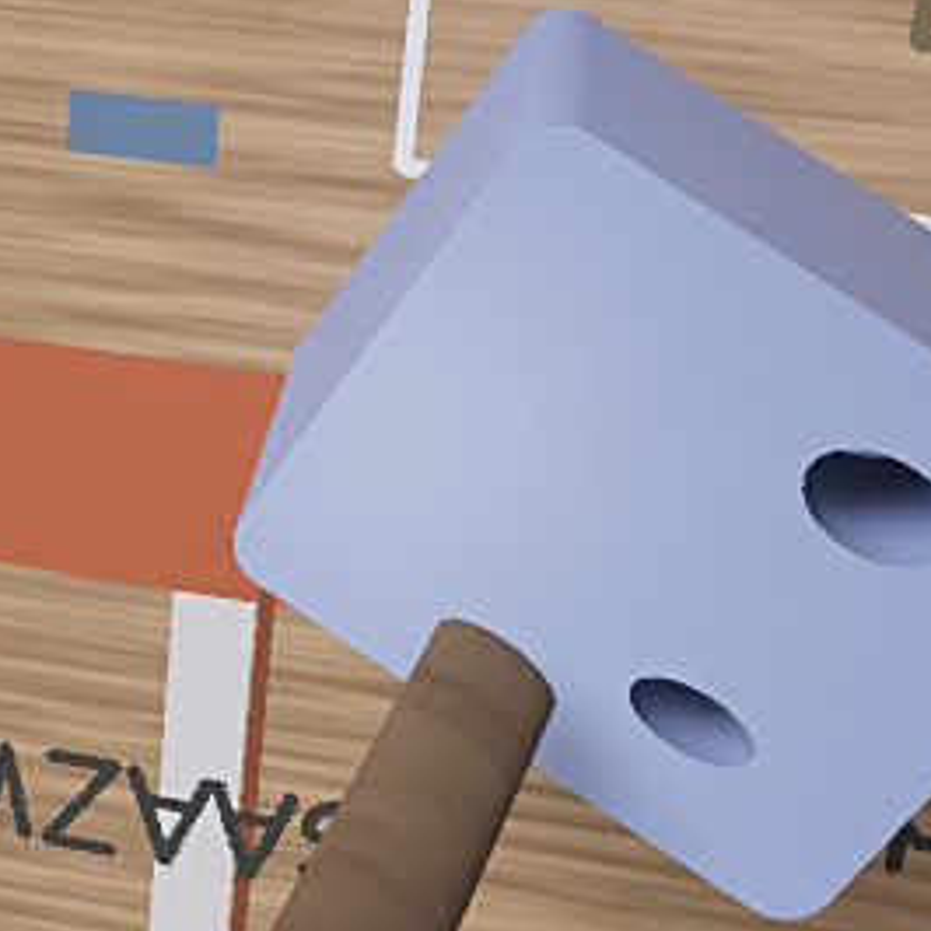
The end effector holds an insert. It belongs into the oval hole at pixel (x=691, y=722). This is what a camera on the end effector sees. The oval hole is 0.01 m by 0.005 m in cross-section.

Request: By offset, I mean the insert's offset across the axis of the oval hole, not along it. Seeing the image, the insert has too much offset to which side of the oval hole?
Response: The left
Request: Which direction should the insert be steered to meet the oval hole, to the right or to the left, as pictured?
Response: It should be steered to the right.
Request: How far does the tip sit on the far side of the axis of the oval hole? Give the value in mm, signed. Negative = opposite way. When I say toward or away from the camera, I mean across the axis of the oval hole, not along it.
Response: -8
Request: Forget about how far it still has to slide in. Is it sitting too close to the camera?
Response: Yes
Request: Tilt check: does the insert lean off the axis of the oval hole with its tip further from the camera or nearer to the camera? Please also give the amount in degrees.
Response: 4 degrees nearer
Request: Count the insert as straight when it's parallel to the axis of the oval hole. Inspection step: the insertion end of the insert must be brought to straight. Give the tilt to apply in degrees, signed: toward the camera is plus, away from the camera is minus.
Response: -4°
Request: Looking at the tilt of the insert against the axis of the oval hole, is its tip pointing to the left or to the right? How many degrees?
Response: 12 degrees right
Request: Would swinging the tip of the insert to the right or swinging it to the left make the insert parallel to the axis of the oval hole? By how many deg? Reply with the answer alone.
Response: 12 degrees left
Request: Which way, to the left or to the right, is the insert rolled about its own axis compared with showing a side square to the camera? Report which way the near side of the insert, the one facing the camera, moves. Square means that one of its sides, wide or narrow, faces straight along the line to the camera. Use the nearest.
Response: Right
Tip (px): (496, 664)
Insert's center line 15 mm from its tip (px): (436, 786)
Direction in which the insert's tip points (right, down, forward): [0.46, -0.35, 0.82]
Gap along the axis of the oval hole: 7 mm
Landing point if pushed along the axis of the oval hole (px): (499, 617)
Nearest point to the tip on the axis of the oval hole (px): (696, 774)
